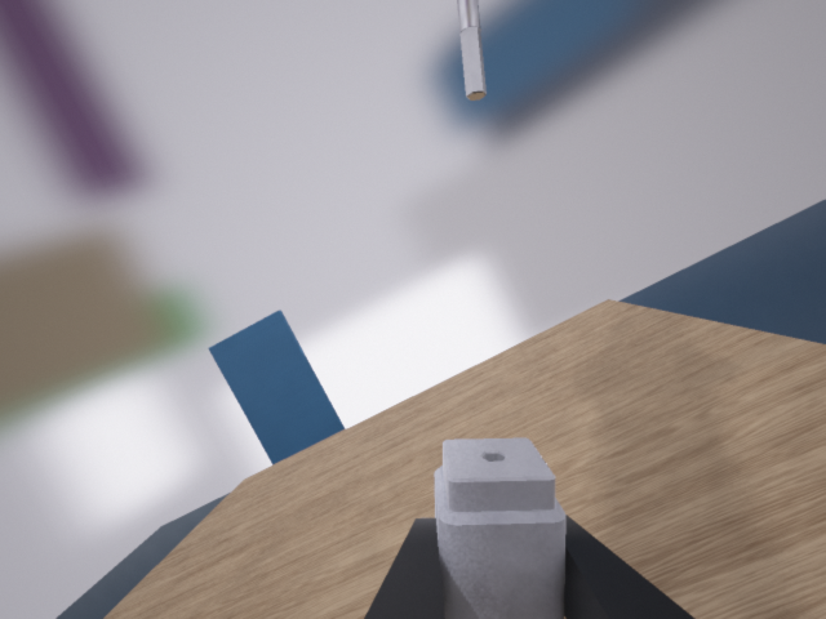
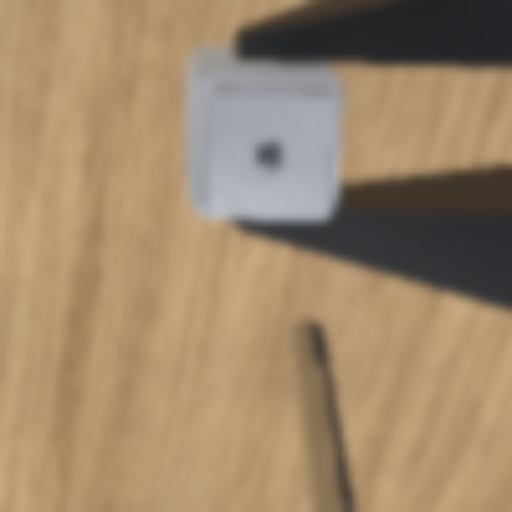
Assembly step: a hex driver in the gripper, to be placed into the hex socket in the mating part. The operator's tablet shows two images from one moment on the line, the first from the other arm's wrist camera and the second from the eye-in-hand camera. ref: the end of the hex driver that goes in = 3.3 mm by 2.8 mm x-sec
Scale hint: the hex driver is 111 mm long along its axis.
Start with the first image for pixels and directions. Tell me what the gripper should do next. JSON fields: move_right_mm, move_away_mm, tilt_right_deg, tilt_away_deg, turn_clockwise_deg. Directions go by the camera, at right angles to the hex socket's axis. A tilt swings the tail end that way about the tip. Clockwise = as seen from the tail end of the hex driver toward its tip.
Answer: {"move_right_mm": 2.6, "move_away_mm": -2.0, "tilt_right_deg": 5, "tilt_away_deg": -2, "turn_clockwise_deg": 2}
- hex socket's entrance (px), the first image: (493, 456)
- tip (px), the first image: (476, 96)
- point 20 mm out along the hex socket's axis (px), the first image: (493, 334)
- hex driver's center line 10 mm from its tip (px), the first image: (470, 32)
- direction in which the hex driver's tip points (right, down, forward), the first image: [0.10, 0.99, 0.02]
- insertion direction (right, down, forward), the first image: [0.01, 1.00, 0.08]
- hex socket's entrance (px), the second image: (271, 156)
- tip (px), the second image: (307, 333)
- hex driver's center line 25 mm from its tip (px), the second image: (327, 469)
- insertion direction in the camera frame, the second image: [0.00, -0.28, 0.96]
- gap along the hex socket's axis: 57.6 mm
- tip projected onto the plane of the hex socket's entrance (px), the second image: (250, 174)
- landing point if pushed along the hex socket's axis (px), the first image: (477, 450)
